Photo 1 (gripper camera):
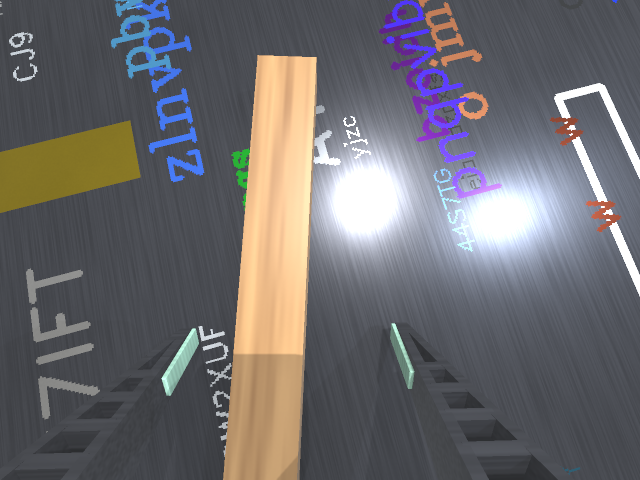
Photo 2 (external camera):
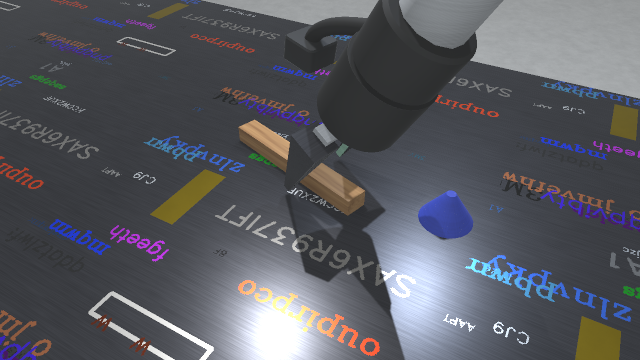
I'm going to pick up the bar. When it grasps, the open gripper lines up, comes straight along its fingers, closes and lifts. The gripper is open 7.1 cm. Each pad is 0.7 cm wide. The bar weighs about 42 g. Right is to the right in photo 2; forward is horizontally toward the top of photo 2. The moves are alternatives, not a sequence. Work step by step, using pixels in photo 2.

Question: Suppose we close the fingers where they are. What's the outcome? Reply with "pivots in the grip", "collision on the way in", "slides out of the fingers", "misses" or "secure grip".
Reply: Open fingertips: (290, 185) and (337, 154)
Their height above the table: 0.7 cm
Way in: clear.
The fingers overlap it by 1.4 cm from their tips.
Width at the pads: 2.2 cm
Once gripped, the pads press on it head-on.
Weight: about 42 g
Center of mass: (296, 163)
The pads can hold that.
Answer: secure grip

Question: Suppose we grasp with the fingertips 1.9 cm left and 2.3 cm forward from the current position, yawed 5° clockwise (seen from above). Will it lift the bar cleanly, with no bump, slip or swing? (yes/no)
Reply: Open fingertips: (271, 169) and (322, 143)
Their height above the table: 0.8 cm
Way in: clear.
The fingers overlap it by 1.3 cm from their tips.
Width at the pads: 2.3 cm
Once gripped, the pads press on it head-on.
Weight: about 42 g
Center of mass: (296, 163)
The pads can hold that.
Answer: yes
